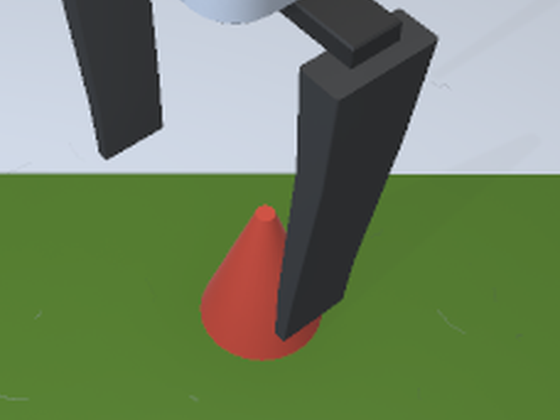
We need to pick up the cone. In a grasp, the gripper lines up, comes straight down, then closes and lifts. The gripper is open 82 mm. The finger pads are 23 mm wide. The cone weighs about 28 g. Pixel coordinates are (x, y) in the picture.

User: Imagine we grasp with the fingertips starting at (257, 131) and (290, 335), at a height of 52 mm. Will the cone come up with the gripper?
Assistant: Yes.
